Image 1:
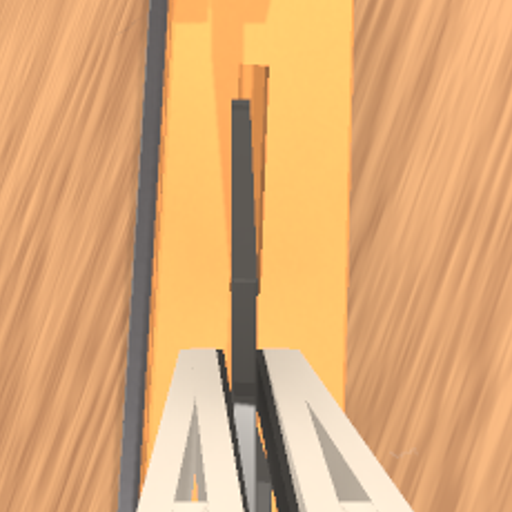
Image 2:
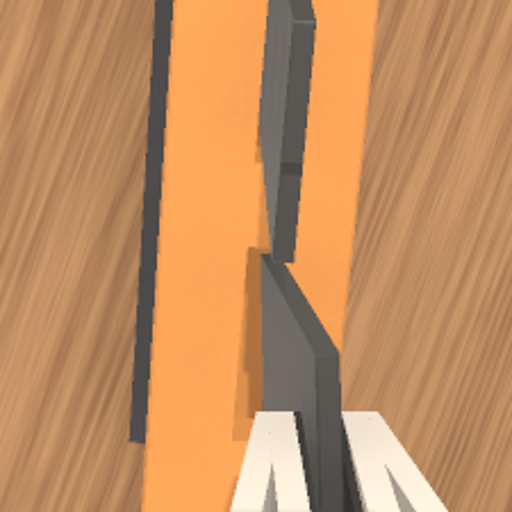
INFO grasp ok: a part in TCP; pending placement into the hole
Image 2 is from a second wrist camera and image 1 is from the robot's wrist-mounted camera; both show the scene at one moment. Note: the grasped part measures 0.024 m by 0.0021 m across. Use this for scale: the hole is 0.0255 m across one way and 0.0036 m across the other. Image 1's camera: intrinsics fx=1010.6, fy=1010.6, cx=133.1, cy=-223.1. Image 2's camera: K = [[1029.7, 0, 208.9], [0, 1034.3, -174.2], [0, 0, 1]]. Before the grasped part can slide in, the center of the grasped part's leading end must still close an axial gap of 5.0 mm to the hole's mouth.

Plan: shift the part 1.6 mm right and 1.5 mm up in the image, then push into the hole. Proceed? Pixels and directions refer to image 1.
No. Tilt the part's back end 5.5° right and 19.8° up in the image, pivoting on its leading end. Turn it 3.9° clockwise, as seen from its back end. Then make that move, and slide it straight in.

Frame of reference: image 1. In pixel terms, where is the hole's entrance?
(249, 176)

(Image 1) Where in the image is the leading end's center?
(240, 198)

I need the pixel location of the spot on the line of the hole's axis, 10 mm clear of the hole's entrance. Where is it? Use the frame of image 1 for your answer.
(260, 193)

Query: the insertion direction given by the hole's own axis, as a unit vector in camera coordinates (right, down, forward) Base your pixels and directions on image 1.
[0.00, 0.20, 0.98]

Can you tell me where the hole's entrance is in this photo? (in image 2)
(255, 346)

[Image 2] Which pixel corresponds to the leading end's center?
(271, 366)

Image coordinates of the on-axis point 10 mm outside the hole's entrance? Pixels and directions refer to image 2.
(258, 411)

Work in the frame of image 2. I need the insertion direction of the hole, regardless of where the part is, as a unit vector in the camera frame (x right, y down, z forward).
[0.00, -0.20, 0.98]

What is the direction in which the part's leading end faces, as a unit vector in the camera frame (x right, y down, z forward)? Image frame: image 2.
[-0.09, 0.15, 0.98]

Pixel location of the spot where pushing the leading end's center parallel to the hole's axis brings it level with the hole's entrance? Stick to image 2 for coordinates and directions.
(269, 335)

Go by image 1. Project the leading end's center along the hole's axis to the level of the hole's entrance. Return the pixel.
(236, 189)

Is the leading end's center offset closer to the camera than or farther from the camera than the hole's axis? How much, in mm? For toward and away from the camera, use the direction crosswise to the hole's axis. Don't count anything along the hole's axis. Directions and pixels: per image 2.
1.3 mm closer

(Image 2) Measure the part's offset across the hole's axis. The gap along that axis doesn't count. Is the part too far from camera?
No

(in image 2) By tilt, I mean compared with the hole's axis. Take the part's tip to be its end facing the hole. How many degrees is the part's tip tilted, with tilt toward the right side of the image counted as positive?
-6.9°

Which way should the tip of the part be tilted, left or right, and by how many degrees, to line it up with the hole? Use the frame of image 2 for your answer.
Right, 6.9 degrees
